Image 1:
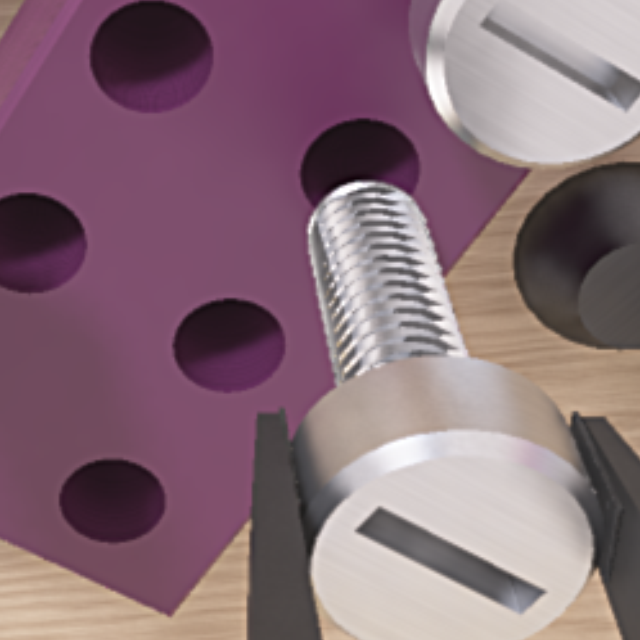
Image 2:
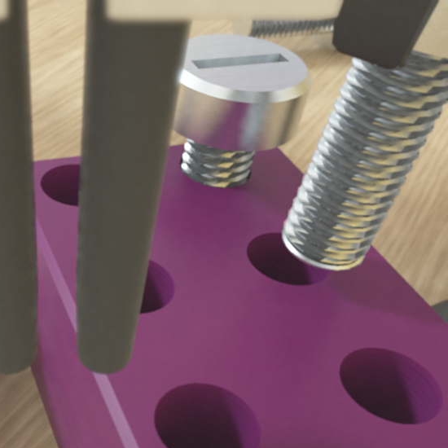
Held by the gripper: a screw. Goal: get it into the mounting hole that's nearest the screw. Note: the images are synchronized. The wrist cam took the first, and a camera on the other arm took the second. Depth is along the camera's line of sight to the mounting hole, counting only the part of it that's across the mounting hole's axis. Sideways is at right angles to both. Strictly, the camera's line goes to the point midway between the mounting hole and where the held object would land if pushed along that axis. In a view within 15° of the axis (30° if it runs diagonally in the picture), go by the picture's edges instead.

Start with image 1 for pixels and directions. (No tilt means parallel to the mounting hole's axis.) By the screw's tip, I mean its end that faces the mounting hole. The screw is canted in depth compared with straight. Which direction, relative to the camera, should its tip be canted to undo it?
Away from the camera

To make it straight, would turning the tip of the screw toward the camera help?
No

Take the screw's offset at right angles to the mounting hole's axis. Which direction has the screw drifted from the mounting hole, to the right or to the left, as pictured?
It has drifted to the left.

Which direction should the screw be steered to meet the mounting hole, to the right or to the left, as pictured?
It should be steered to the right.

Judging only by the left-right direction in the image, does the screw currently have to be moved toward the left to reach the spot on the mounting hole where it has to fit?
No

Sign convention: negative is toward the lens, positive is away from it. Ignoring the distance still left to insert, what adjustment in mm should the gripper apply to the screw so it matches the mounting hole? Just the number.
-6
